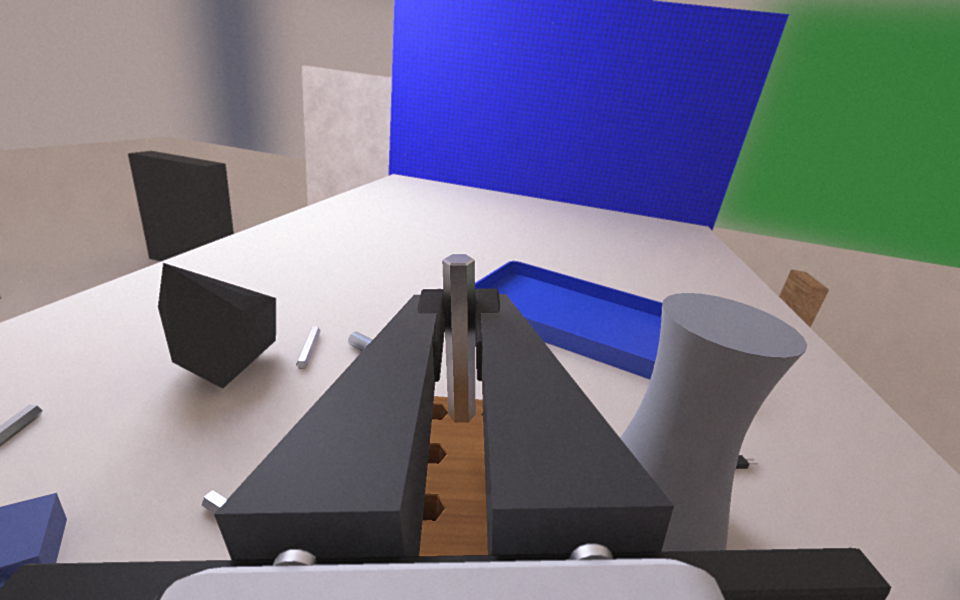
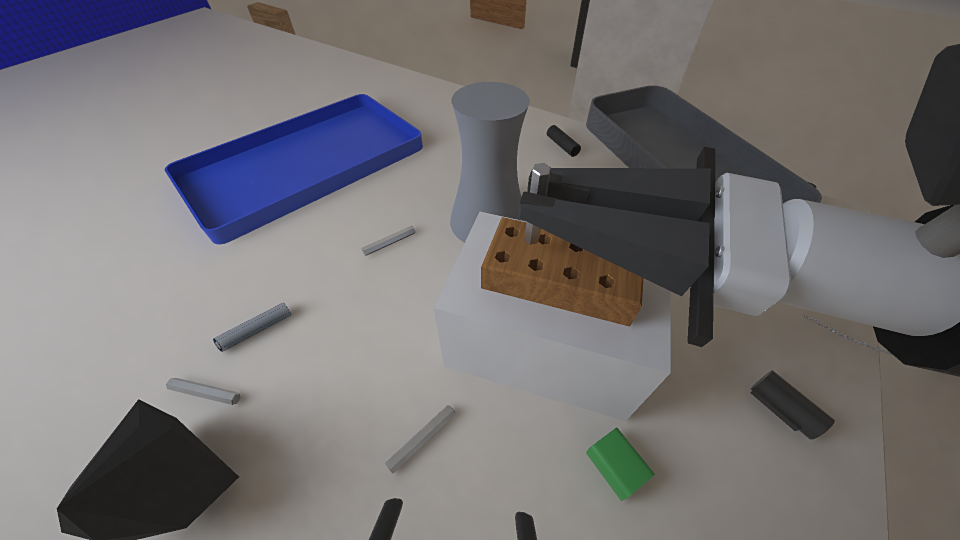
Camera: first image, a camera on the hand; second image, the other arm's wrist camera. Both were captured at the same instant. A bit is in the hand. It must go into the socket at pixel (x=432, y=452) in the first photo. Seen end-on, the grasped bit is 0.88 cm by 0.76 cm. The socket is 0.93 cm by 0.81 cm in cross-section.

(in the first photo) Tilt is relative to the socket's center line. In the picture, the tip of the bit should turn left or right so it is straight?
left

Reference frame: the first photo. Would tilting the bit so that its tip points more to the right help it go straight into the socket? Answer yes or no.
no

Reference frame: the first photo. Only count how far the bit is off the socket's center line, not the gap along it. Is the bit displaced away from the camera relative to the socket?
Yes

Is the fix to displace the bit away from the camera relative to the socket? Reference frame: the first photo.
No

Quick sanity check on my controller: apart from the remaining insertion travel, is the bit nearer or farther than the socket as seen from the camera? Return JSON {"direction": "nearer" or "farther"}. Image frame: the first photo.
{"direction": "farther"}

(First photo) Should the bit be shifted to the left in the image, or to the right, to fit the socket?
It should be shifted to the left.

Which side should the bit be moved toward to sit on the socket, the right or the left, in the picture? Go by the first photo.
left
